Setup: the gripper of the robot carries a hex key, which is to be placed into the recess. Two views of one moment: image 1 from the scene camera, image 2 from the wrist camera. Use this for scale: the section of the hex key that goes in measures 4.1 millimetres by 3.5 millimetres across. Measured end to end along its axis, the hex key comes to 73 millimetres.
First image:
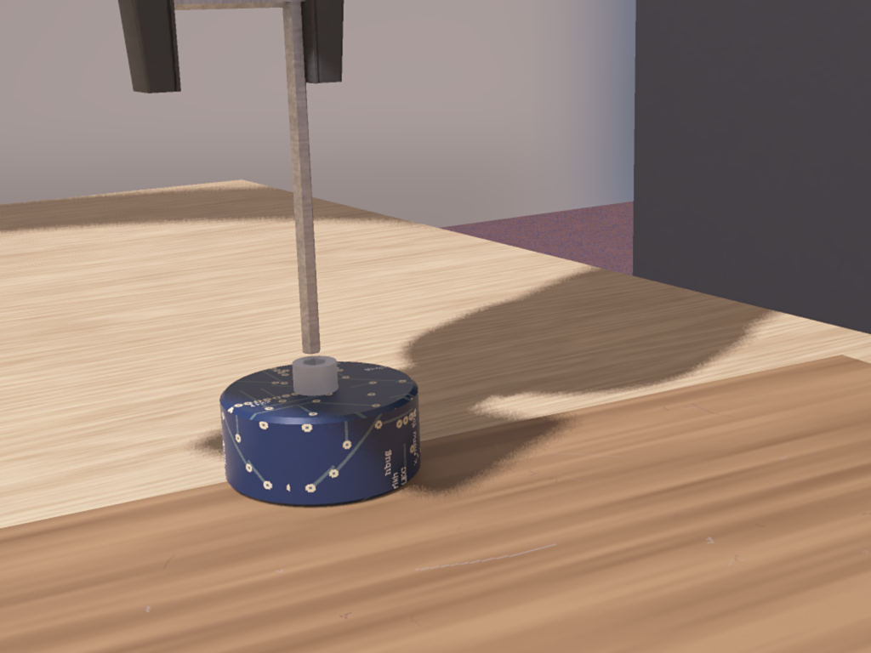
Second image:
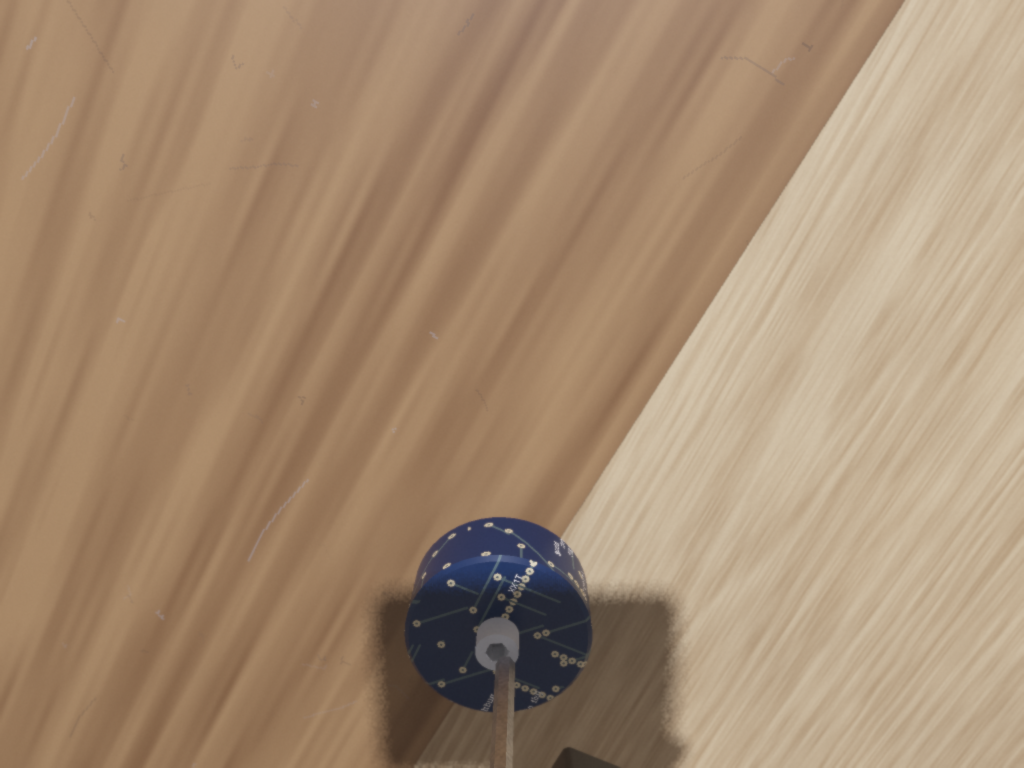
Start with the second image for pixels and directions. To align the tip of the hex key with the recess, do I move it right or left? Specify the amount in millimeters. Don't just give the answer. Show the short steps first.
Tip at (505, 662), recess at (496, 652)
Gap along the axis ≈ 1.5 mm
Pushed straight in, it lands at (505, 658)
Its miss has a component of 8.9 px right
Scale that way ≈ 4.74 px/mm
Offset = 8.9 / 4.74 = 1.9 mm
Answer: left, 1.9 mm
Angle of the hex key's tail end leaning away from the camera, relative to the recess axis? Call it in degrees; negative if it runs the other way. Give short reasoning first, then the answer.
Tip at (505, 662)
20 mm back along its center line: (502, 732)
If it were straight, that would be at (502, 732)
The difference has a component of 0.0 px closer to the camera
At about 4.29 px/mm, that's 0.0 / 4.29 = 0.0 mm
Its tail end leans asin(0.0 / 20) = 0° that way
Answer: 0
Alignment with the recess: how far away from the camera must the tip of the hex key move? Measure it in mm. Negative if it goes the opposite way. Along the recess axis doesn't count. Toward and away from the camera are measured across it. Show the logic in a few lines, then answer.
The second image: tip at (505, 662), recess at (496, 652)
The first image: tip at (311, 351), recess at (314, 361)
Let g be the gap along the axis, d the offset away from the second image's camera, and s the offset to the right in the second image
s ≈ 1.9 mm
In the second image it looks 2.0 mm out along the axis: 0.61 g + 0.79 d - 0.01 s = 2.0
In the first image it looks 2.0 mm out along the axis: 0.96 g + 0.2 d + 0.19 s = 2.0
Solving: g = 1.4 mm, d = 1.5 mm
Answer: -1.5
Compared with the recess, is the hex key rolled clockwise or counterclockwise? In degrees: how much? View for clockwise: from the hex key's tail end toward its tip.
clockwise, 1°
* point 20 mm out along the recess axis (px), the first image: (309, 266)
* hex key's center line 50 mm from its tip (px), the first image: (297, 108)
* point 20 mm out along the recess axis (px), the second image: (493, 720)
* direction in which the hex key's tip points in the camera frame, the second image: [0.01, -0.34, 0.94]
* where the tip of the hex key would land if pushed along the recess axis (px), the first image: (312, 358)
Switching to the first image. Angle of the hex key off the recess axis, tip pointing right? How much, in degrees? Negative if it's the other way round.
0
